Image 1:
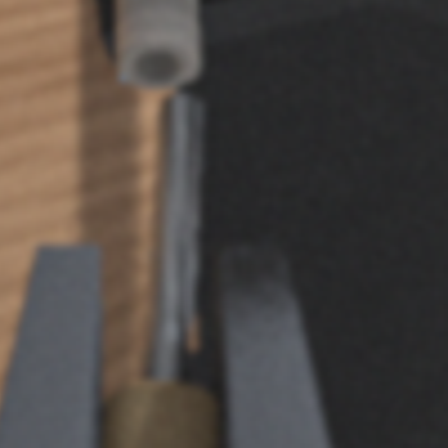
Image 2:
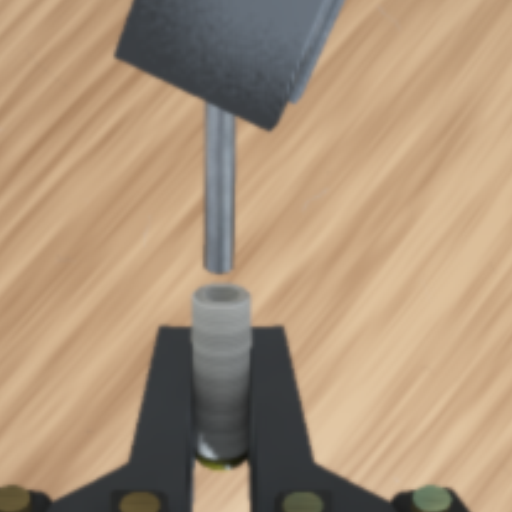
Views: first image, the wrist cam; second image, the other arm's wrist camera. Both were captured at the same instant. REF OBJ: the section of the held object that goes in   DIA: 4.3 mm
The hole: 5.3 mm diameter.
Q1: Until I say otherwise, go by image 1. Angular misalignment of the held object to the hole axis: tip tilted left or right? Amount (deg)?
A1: Right, 2.9°

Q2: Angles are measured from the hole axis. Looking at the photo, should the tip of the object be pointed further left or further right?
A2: It should be pointed further left.

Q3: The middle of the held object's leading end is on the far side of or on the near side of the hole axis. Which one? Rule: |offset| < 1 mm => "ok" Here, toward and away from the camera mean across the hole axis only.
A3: ok
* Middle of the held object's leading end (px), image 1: [180, 103]
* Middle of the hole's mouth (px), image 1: [157, 67]
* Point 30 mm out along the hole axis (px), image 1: [156, 324]
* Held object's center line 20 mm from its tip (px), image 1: [170, 274]
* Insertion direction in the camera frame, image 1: [0.01, -0.67, 0.74]
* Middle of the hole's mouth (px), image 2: [221, 294]
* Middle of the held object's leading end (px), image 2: [218, 269]
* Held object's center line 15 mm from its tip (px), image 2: [219, 165]
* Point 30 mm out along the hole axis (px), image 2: [221, 88]
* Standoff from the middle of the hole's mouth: 5 mm
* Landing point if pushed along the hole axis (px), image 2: [218, 300]
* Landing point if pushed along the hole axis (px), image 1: [179, 65]

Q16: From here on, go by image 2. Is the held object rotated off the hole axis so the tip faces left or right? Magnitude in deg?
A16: Left, 0.7°

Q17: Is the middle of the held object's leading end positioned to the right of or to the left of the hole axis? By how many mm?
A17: 0 mm
